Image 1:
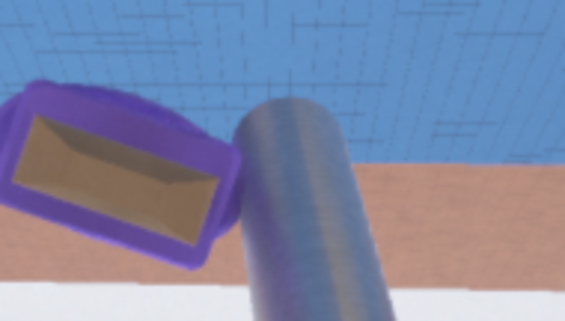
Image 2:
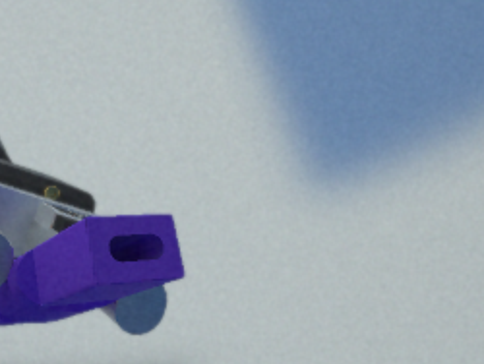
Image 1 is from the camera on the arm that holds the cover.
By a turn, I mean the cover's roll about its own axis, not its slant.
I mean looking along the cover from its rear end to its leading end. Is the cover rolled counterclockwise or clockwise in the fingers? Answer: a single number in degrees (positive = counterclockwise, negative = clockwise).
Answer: -19
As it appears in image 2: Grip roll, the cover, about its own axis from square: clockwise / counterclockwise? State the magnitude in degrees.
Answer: 19° counterclockwise
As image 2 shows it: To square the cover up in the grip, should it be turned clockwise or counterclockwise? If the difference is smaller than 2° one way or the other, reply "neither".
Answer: Clockwise
